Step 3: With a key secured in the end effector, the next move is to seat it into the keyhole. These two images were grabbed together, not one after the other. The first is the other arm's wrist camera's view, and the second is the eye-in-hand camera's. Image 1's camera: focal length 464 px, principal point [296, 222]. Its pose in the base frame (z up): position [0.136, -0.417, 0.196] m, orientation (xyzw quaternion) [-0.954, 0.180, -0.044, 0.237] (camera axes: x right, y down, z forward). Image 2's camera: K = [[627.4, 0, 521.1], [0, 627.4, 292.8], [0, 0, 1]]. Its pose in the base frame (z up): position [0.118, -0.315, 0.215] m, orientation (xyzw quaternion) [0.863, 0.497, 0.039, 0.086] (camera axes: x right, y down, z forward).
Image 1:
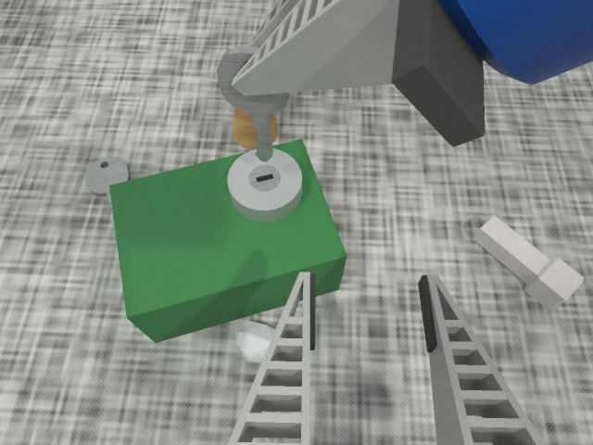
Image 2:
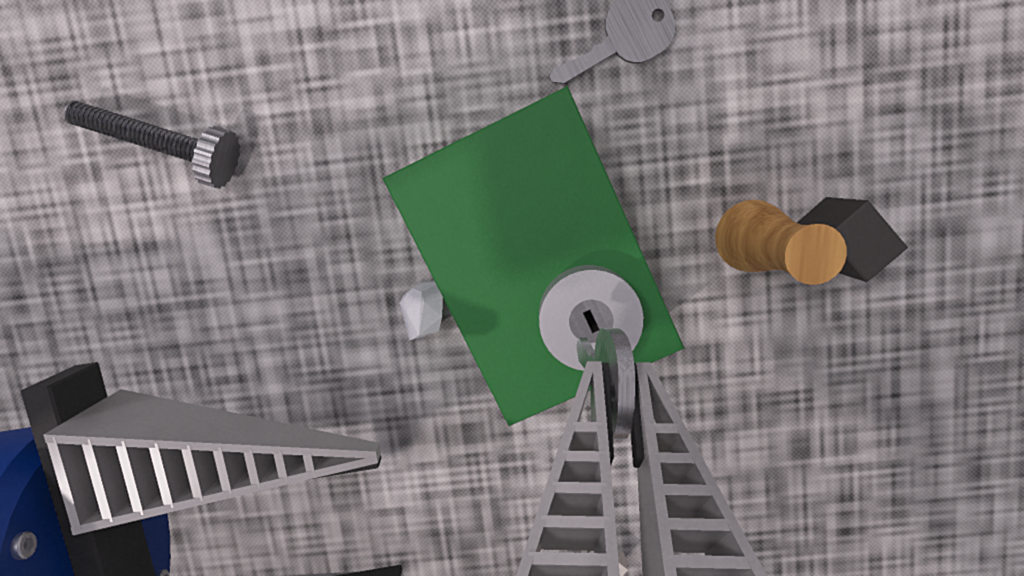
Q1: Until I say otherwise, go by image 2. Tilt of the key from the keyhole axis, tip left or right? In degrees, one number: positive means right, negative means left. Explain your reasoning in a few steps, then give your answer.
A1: Tip at [580, 345]
30 mm back along its center line: [609, 379]
If it were straight, that would be at [591, 386]
The difference has a component of 17.8 px right
At about 5.02 px/mm, that's 17.8 / 5.02 = 3.5 mm
Its rear end leans asin(3.5 / 30) = 7° that way, so its tip points left
=> -7

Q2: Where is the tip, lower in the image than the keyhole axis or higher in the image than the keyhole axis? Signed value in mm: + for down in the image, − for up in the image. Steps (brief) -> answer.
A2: Tip at [580, 345], keyhole at [591, 321]
Gap along the axis ≈ 18.3 mm
Pushed straight in, it lands at [575, 327]
Its miss has a component of 6.7 px down in the image
Scale that way ≈ 3.54 px/mm
Offset = 6.7 / 3.54 = 1.9 mm
=> 1.9

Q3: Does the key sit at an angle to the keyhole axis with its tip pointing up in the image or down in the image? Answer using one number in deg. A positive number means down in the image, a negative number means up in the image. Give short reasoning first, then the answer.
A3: Tip at [580, 345]
30 mm back along its center line: [609, 379]
If it were straight, that would be at [591, 386]
The difference has a component of 7.2 px up in the image
At about 4.79 px/mm, that's 7.2 / 4.79 = 1.5 mm
Its rear end leans asin(1.5 / 30) = 3° that way, so its tip points down in the image
=> 3

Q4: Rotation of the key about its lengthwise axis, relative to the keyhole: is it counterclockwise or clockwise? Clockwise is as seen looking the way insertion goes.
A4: clockwise
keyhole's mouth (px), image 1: [264, 178]
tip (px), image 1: [264, 159]
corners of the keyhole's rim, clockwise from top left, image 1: [255, 177], [272, 173], [273, 178], [257, 182]
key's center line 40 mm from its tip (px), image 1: [251, 58]
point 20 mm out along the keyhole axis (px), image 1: [261, 146]
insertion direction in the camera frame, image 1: [0.00, 0.47, 0.88]
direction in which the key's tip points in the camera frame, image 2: [-0.10, -0.14, 0.99]
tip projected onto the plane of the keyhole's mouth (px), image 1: [267, 187]
